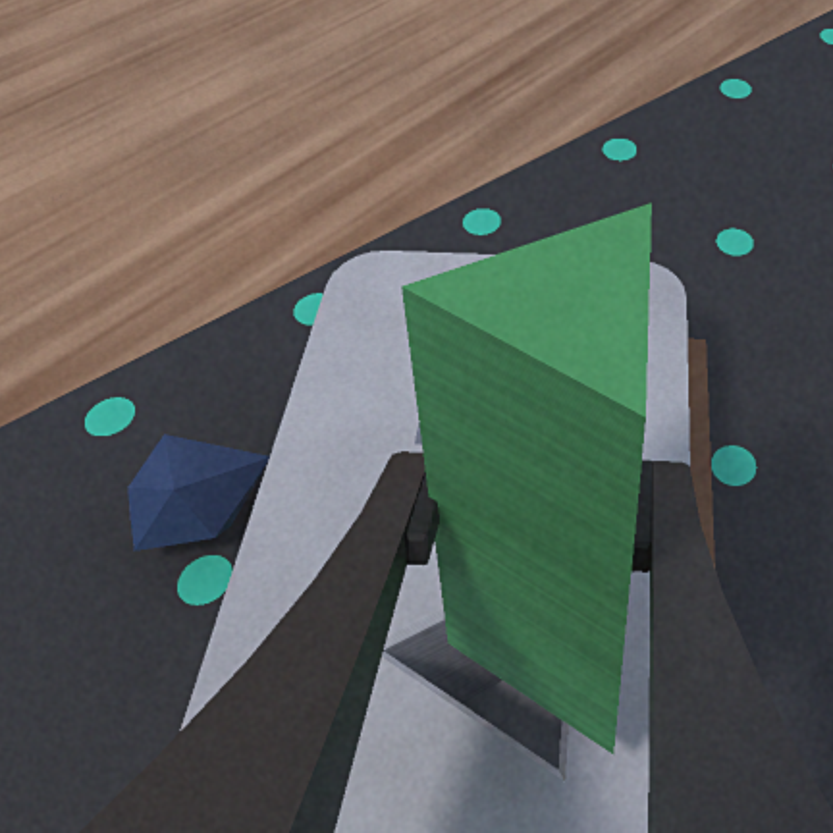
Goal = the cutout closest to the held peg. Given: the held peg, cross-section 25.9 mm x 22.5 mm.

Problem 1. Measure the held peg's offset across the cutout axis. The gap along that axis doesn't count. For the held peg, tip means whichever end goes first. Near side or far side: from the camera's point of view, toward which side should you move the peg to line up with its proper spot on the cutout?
Far side

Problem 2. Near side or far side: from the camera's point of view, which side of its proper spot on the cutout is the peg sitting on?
Near side

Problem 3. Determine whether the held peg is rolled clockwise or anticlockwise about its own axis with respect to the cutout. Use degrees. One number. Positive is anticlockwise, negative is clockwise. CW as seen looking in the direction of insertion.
-1

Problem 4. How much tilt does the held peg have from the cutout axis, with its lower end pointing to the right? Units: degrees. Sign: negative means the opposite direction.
-1

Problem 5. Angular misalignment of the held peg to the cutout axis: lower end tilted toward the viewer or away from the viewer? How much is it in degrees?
Toward, 1°

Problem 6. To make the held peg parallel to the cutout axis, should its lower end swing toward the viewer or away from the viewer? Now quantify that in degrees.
Away, 1°

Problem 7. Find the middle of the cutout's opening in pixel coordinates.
(505, 649)

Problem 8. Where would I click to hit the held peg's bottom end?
(561, 647)

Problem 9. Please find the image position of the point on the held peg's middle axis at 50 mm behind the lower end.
(565, 419)

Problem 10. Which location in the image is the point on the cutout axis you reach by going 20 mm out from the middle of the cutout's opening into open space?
(499, 579)

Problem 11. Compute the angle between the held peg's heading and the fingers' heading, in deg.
70°

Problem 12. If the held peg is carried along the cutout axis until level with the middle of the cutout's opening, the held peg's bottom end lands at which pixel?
(562, 674)
